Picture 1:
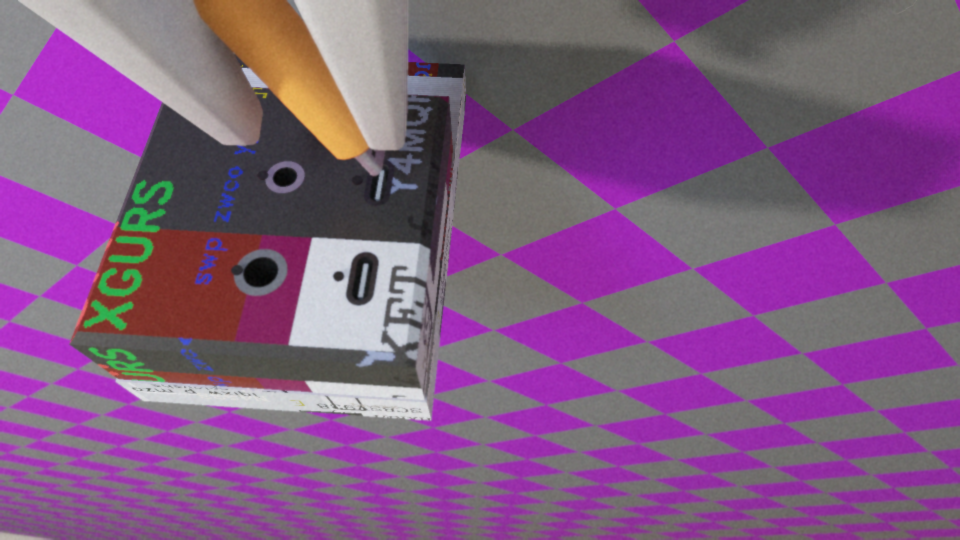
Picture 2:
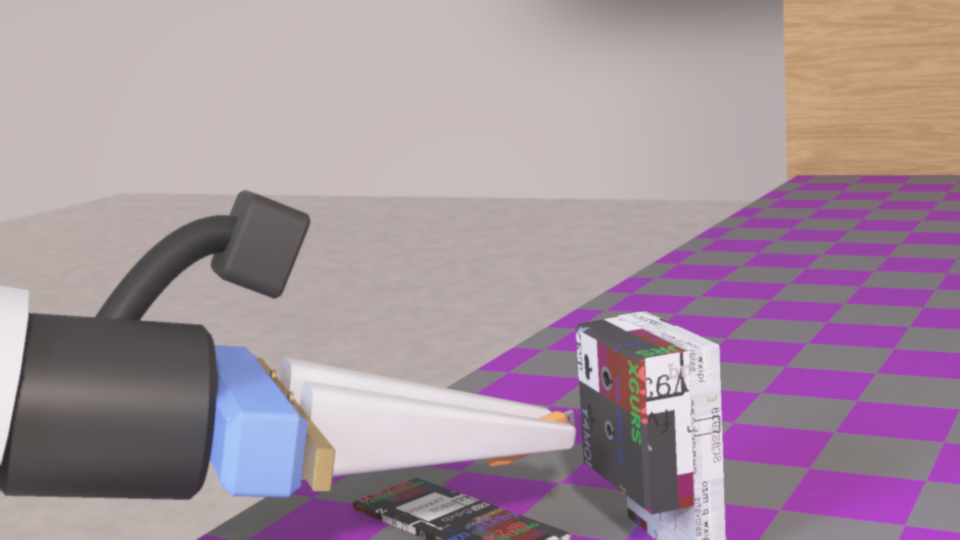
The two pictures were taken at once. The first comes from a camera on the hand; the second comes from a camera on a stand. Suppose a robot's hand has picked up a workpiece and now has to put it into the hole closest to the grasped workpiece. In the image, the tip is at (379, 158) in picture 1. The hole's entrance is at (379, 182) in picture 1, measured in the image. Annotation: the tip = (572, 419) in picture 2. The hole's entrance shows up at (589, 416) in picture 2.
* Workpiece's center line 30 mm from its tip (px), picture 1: (269, 36)
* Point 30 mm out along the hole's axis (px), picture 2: (519, 429)
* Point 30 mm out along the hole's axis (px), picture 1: (351, 65)
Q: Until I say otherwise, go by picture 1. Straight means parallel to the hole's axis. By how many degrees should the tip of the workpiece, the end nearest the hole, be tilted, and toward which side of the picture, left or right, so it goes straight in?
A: 22.9° to the left
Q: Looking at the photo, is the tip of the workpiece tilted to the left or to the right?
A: To the right.
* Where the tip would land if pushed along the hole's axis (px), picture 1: (384, 181)
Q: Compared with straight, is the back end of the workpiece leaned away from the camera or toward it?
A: Away from the camera
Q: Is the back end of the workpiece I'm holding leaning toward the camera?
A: No.
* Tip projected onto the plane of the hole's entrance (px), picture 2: (588, 416)
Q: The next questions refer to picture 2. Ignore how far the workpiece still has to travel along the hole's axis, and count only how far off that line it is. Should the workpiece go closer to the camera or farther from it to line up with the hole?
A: Closer
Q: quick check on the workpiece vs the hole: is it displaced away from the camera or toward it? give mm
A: away from the camera, 1.0 mm
